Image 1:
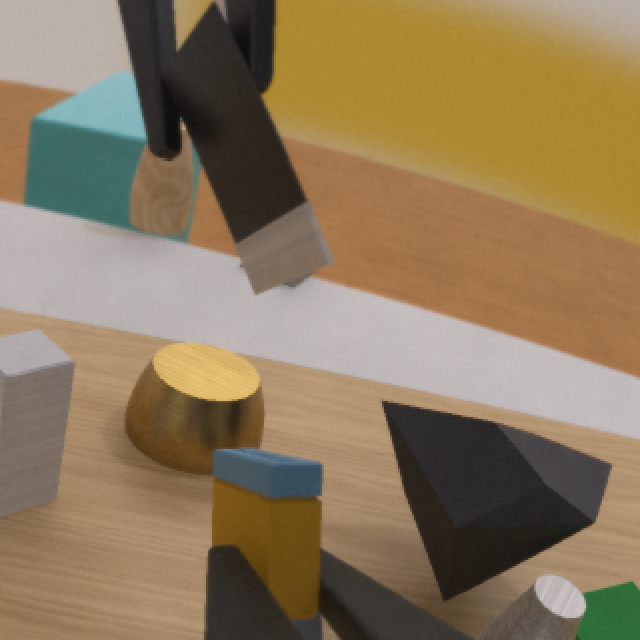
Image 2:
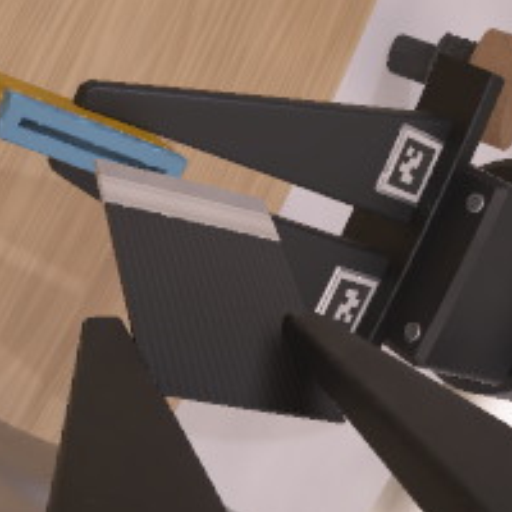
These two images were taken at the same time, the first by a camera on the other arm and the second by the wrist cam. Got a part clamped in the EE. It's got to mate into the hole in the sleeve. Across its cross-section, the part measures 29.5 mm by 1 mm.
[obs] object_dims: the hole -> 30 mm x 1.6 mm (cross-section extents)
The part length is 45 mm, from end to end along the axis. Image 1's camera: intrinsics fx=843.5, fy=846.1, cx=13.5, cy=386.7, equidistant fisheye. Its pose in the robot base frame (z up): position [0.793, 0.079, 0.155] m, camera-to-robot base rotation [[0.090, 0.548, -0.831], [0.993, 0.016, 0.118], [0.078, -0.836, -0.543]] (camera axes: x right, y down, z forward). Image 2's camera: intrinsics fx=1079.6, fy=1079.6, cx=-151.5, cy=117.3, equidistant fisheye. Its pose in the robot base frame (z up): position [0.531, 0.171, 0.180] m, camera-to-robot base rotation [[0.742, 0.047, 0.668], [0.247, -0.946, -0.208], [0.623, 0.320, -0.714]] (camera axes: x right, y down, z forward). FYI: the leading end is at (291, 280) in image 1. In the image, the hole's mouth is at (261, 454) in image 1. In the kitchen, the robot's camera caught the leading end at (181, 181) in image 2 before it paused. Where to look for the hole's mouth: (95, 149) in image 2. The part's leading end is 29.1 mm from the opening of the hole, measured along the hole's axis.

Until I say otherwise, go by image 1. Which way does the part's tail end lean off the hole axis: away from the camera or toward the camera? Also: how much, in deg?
toward, 7°

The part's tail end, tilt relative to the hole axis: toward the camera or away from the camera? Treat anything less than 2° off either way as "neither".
toward

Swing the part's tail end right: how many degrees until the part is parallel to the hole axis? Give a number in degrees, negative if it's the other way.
+20

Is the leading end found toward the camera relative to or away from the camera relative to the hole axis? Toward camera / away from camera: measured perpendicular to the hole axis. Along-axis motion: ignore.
toward

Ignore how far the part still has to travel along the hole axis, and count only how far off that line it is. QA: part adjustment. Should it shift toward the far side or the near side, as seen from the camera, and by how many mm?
Far side, 1 mm

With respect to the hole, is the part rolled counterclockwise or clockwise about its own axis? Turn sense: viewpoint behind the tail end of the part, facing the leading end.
counterclockwise

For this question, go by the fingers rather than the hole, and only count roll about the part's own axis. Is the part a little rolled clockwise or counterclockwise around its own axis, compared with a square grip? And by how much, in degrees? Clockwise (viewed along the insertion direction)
clockwise, 15°
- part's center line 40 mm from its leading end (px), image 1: (197, 66)
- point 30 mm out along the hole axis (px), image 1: (260, 276)
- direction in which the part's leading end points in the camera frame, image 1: [0.37, 0.93, -0.01]
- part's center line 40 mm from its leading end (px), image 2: (241, 377)
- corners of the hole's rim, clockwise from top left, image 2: (22, 117), (167, 172), (163, 179), (18, 126)
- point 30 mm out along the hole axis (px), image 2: (155, 204)
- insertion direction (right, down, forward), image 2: [-0.10, -0.25, 0.96]
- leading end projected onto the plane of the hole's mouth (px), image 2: (119, 131)
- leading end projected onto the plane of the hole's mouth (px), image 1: (292, 455)

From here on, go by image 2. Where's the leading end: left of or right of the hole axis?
right

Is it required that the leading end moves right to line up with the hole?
no

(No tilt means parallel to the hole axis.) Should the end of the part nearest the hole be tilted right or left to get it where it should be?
left

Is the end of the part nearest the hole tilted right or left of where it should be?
right

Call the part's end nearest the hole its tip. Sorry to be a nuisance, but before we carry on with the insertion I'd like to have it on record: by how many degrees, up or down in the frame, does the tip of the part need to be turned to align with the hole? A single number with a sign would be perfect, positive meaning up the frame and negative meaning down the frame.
-20°

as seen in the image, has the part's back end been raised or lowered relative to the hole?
it's been lowered.
